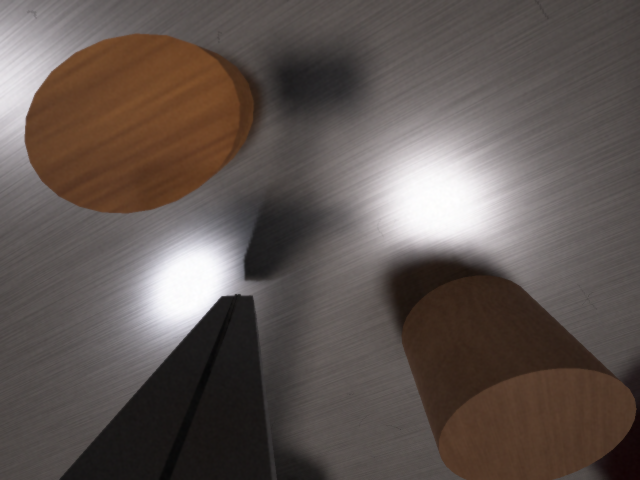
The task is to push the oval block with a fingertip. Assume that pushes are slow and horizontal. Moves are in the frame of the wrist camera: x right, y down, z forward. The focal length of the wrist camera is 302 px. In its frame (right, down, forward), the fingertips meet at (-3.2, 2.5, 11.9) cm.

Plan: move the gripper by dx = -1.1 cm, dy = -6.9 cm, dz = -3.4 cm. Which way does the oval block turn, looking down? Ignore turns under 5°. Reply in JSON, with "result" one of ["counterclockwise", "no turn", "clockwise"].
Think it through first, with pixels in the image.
The push goes from (239, 302) to (169, 84).
In the image, it goes mostly up.
The center of mass is at (149, 130).
The push's line passes right of the center of mass.
Pushing up, right of the center of mass, turns it counterclockwise.
Answer: {"result": "counterclockwise"}

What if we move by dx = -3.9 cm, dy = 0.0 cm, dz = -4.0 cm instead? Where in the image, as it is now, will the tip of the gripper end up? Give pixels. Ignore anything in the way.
(50, 333)

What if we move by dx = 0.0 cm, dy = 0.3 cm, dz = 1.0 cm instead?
(247, 305)
